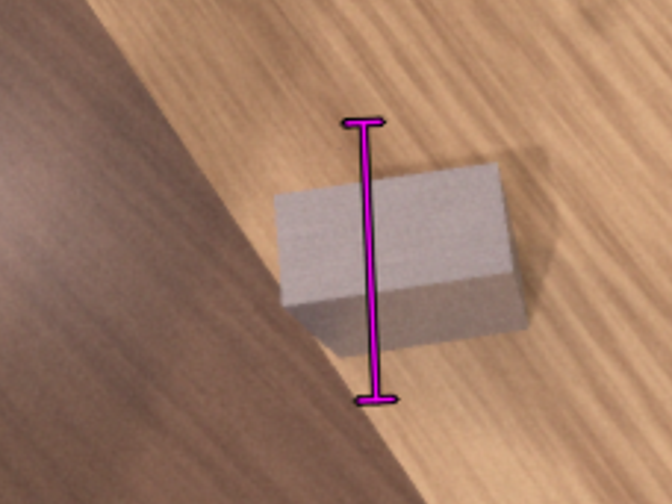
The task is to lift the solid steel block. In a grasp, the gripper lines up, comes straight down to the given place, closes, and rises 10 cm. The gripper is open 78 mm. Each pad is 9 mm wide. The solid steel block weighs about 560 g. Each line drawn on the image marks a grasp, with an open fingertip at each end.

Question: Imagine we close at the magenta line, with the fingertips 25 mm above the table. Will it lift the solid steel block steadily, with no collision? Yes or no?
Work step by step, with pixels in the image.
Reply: Open fingertips: [363, 122] and [376, 400]
Way in: clear.
The fingers overlap it by 21 mm from their tips.
Width at the pads: 28 mm
Once gripped, the pads press on it head-on.
Weight: about 560 g
Center of mass: [412, 267], 10 mm horizontally from the middle of where it's gripped
The pads can hold that.
Answer: Yes
